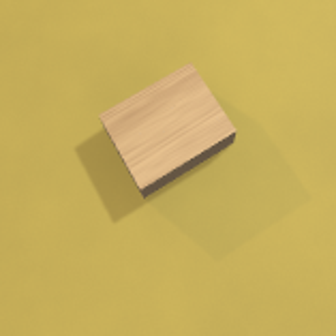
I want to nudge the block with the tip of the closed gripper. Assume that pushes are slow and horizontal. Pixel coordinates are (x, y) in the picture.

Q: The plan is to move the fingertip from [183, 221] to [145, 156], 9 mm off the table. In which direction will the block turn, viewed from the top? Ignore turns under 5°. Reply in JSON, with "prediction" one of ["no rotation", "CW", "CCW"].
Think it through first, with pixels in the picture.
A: In the picture, it goes mostly up.
The center of mass is at [167, 129].
The push's line passes left of the center of mass.
Pushing up, left of the center of mass, turns it clockwise.
Answer: {"prediction": "CW"}
